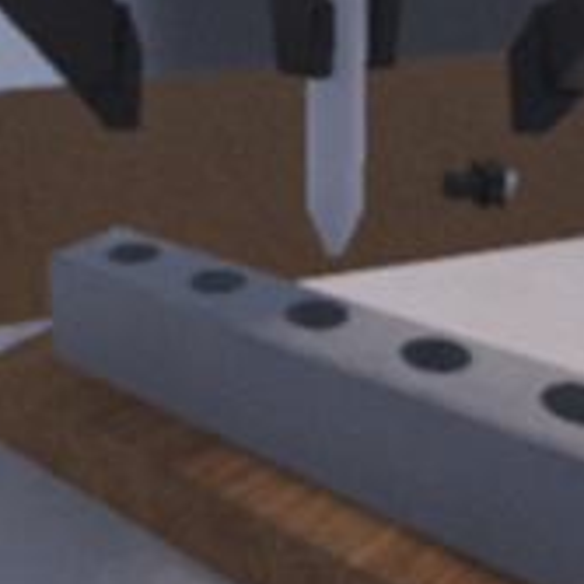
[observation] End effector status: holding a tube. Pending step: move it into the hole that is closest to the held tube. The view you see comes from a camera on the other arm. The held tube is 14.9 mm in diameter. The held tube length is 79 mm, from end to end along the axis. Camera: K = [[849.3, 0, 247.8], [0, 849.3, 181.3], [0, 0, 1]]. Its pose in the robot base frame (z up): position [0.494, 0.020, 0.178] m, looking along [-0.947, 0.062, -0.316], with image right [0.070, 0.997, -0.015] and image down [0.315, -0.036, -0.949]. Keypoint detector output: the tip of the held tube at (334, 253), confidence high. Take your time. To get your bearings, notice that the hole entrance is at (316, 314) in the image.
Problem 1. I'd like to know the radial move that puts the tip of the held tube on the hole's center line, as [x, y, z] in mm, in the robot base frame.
[7.1, -6.1, 0.0]
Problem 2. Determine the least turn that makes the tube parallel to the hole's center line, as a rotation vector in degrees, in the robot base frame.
[0, 1, 0]
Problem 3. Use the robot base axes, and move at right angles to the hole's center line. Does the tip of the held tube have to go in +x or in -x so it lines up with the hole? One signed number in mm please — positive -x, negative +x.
-7
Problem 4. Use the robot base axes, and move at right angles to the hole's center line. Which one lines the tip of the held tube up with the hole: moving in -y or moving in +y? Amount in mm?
-y, 6 mm
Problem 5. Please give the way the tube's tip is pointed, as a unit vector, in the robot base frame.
[0.02, 0.01, -1.00]
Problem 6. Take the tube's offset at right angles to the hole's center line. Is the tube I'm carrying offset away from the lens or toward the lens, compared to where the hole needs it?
It's offset away from the lens.
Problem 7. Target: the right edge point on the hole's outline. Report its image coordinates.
(349, 315)
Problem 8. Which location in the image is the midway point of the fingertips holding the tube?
(336, 69)
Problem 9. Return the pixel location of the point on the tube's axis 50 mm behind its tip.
(336, 78)
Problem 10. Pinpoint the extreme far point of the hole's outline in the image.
(317, 299)
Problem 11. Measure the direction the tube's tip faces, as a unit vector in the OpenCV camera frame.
[0.02, 0.96, 0.29]
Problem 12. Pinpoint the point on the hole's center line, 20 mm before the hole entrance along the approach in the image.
(317, 248)
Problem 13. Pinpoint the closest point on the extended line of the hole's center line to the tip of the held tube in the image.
(317, 264)
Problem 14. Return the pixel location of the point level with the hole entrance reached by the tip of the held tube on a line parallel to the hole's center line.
(333, 302)
